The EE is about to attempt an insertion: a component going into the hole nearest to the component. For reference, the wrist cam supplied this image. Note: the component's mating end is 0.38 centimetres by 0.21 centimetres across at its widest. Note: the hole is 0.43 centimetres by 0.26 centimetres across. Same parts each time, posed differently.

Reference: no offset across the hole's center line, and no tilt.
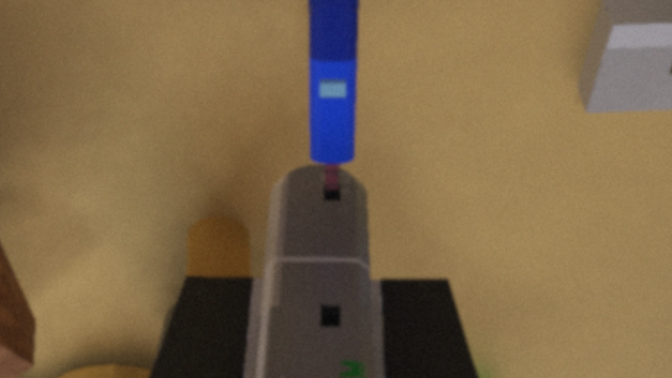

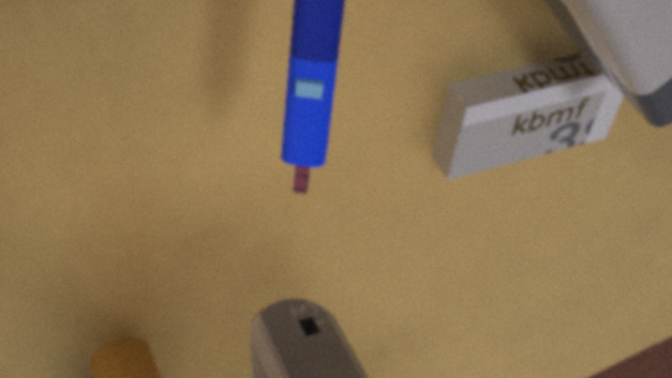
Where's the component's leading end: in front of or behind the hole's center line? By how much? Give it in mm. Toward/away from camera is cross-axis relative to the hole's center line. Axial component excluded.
Behind, 2.8 mm

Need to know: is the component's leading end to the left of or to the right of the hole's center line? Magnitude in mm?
Left, 1.0 mm
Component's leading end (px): (300,187)
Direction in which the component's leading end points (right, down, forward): [-0.10, 0.78, 0.62]
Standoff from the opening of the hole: 25.9 mm

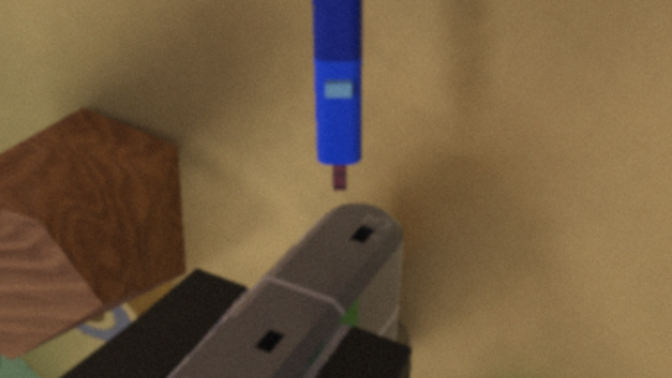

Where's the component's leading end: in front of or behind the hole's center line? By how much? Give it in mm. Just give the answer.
In front, 1.0 mm

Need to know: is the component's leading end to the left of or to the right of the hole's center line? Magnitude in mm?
Left, 3.7 mm
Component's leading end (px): (339,184)
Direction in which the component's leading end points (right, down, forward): [0.03, 0.77, 0.64]
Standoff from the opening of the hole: 10.1 mm

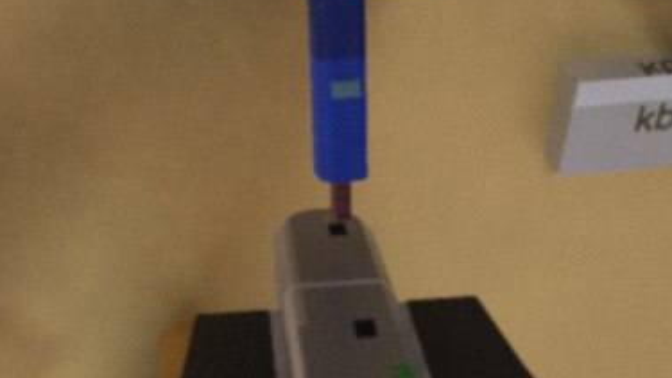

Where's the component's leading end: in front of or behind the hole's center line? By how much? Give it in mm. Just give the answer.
In front, 4.8 mm

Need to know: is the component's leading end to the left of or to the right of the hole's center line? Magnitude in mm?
Right, 0.6 mm
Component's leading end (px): (341,216)
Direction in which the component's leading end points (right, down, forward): [0.03, 0.93, 0.38]
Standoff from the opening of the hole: 4.2 mm

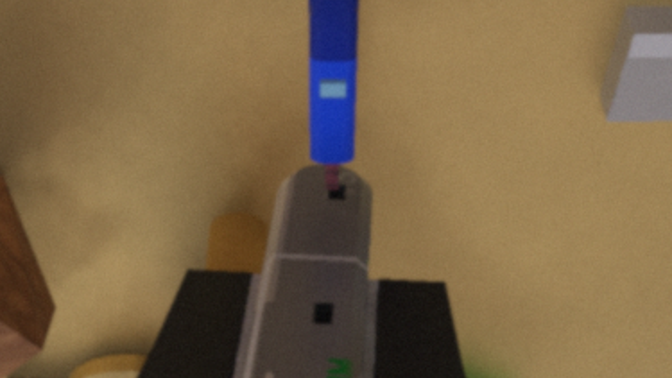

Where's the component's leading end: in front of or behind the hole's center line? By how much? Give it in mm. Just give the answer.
In front, 1.4 mm

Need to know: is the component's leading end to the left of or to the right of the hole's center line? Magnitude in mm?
Left, 0.8 mm
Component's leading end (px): (331,182)
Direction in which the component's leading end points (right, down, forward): [0.00, 0.75, 0.66]
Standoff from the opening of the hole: 2.7 mm
